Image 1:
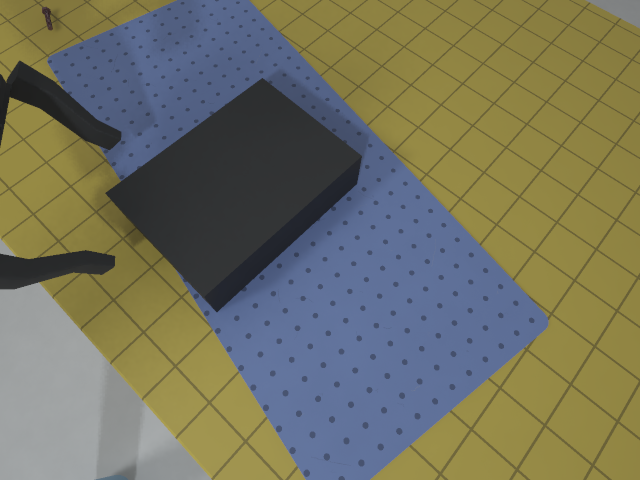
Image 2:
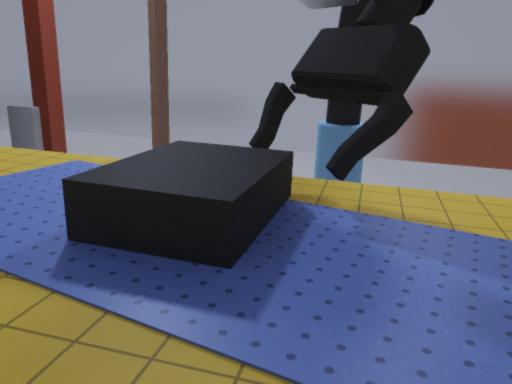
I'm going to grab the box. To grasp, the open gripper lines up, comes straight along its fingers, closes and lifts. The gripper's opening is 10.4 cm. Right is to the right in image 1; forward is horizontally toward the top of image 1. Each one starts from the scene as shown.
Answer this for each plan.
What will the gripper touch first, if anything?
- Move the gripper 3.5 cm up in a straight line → Nothing
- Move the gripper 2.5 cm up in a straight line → Nothing
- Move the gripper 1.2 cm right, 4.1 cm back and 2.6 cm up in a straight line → Nothing
